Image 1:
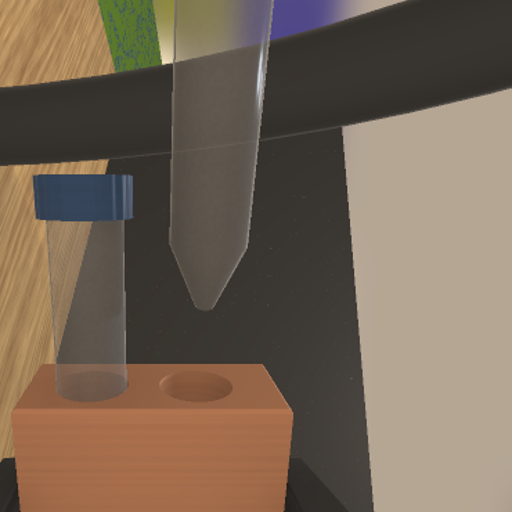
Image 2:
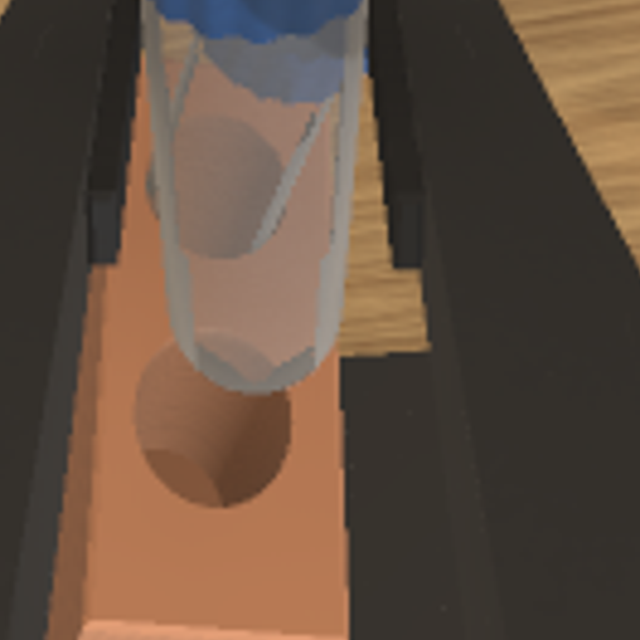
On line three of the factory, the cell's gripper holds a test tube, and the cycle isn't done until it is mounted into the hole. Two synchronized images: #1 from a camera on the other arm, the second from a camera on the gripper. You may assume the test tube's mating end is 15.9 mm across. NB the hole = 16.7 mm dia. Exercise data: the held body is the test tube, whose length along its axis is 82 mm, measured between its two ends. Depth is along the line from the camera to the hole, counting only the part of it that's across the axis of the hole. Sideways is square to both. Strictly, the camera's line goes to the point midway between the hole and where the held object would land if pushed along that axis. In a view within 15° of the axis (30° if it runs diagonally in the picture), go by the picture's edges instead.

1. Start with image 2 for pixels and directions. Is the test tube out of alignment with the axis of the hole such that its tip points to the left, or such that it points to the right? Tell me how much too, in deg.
Right, 10°

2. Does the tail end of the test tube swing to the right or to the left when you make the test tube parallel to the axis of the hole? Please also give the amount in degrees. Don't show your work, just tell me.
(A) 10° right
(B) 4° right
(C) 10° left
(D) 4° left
A

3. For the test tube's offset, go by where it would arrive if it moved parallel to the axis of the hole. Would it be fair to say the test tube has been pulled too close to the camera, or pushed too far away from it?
pulled

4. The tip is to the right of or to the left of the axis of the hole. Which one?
Right

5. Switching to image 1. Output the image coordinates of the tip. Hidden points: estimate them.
[204, 306]

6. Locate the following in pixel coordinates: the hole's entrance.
[195, 385]

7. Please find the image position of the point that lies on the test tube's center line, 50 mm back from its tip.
[221, 37]

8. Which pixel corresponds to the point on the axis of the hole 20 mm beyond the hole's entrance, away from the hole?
[198, 300]

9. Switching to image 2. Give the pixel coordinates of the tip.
[255, 359]

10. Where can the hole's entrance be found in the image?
[213, 414]

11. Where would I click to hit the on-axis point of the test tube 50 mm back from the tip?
[254, 92]

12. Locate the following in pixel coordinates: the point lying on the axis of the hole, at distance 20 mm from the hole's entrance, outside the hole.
[251, 336]

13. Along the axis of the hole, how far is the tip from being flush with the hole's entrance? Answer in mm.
18.5 mm

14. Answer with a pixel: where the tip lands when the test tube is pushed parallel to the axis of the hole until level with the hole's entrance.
[219, 430]

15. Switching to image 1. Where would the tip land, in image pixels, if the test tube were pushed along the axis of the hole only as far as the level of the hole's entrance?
[201, 384]

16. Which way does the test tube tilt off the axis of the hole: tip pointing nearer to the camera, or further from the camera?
Further

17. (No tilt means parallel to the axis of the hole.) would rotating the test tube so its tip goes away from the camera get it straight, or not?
no

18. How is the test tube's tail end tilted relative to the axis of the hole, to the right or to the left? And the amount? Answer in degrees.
Right, 1°
